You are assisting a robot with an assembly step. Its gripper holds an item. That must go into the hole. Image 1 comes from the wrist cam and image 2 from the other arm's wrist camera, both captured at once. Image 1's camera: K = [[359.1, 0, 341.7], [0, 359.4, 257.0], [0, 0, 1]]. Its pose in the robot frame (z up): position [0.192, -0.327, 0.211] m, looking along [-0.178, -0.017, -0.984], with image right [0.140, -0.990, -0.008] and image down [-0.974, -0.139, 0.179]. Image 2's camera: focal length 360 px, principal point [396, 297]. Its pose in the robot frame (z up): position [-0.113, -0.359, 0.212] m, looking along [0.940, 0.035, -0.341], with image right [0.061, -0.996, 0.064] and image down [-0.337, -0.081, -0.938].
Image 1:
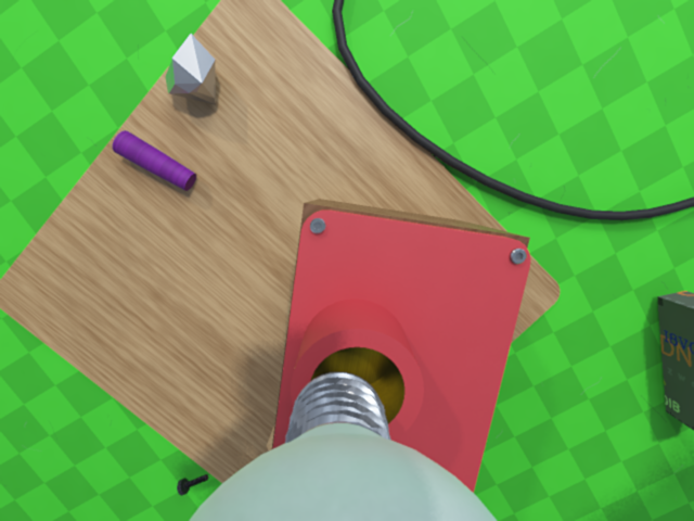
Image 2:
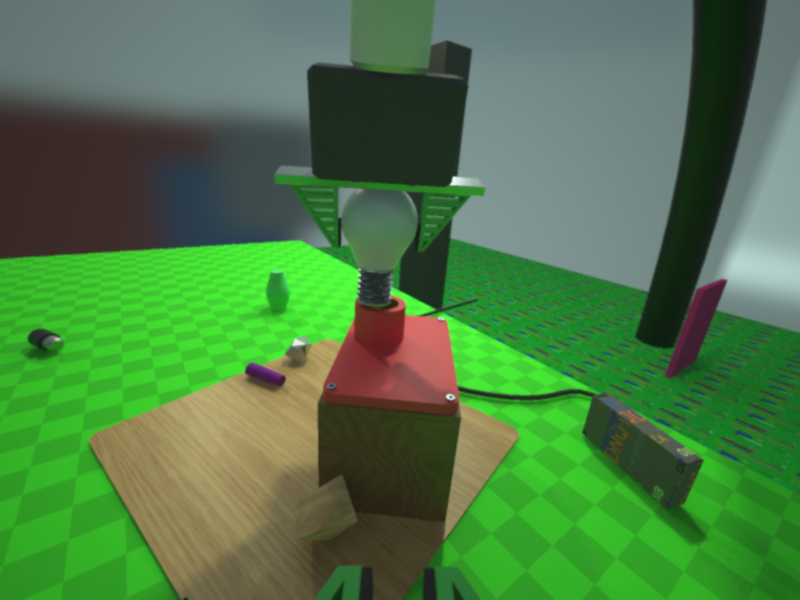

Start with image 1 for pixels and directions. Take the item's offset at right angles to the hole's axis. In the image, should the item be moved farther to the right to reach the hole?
Yes
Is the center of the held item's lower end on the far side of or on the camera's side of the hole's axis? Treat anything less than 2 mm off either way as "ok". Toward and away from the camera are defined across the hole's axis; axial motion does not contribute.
far side
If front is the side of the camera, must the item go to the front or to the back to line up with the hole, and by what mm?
To the front, 5.0 mm.
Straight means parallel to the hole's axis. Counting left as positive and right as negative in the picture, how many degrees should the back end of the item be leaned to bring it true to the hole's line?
2°
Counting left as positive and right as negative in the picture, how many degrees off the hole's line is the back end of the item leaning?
-2°
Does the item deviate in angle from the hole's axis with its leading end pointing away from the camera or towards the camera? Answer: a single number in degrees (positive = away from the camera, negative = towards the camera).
+4
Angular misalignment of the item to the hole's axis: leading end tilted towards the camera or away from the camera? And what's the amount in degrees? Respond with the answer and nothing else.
4 degrees away
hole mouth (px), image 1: [357, 391]
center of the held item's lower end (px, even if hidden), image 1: [337, 413]
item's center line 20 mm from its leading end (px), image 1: [338, 461]
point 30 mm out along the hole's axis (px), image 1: [361, 472]
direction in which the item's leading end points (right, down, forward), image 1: [-0.02, -0.12, 0.99]
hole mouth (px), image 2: [380, 302]
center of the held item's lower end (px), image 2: [373, 301]
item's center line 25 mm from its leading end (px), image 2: [376, 267]
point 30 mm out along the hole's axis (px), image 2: [382, 263]
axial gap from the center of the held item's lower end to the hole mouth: 2.6 mm
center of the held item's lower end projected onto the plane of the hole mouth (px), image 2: [373, 304]
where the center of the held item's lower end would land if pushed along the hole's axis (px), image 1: [338, 407]
